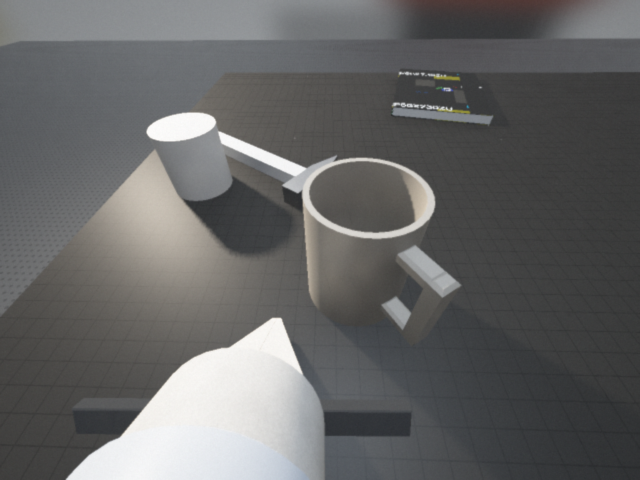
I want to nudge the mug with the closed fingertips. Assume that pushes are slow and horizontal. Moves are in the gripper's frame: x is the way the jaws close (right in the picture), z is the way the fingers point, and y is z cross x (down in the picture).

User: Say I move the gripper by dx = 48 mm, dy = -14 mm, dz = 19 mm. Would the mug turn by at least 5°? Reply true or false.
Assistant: false

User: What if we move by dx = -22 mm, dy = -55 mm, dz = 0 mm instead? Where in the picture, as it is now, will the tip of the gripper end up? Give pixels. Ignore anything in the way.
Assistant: (239, 241)

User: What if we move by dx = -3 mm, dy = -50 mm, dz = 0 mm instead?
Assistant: (270, 249)
